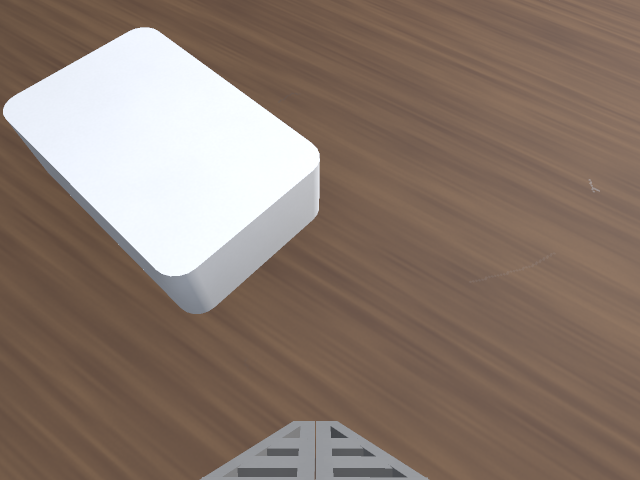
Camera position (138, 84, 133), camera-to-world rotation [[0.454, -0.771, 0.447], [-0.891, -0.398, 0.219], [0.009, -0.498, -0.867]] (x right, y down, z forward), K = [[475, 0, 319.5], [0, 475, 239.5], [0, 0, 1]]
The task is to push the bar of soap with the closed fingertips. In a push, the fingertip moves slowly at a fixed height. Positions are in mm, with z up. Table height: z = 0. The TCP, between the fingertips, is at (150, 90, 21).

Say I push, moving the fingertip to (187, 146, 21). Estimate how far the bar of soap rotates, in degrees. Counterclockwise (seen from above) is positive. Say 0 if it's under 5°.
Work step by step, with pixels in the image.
The push goes from (315, 441) to (197, 215).
In the image, it goes mostly up.
The center of mass is at (168, 158). Projected to the push's height, it's at (161, 142).
The push's line passes through the center of mass.
Pushing up, through the center of mass, slides it with almost no turn.
Answer: 0

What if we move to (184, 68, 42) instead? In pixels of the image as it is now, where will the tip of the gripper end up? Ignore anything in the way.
(486, 319)
